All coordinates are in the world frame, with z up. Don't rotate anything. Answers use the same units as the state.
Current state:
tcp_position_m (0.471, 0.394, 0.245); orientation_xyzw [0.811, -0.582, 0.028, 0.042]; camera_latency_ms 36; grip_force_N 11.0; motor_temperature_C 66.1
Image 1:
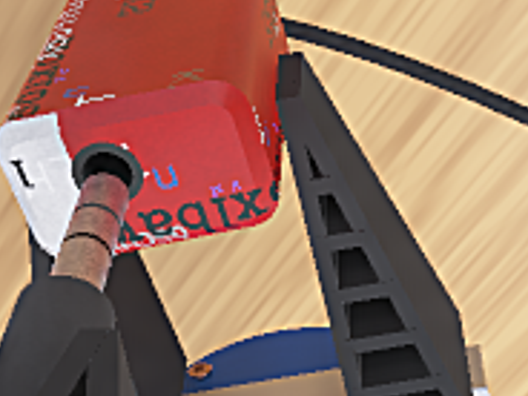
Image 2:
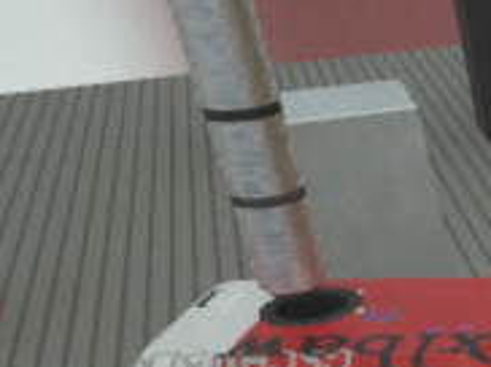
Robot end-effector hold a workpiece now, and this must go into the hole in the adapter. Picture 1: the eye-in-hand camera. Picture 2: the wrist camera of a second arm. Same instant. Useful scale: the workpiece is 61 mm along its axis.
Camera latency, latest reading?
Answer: 36 ms

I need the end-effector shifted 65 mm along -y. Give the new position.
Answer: (0.471, 0.329, 0.245)
